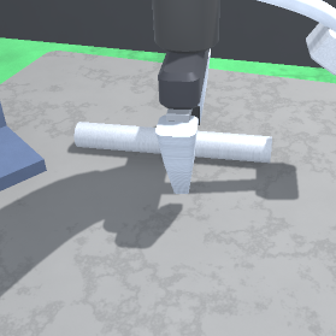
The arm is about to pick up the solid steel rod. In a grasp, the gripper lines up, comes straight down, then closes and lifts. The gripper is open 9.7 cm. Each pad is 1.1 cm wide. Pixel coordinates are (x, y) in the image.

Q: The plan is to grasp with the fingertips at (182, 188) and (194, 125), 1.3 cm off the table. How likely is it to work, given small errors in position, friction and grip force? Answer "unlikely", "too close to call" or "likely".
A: too close to call
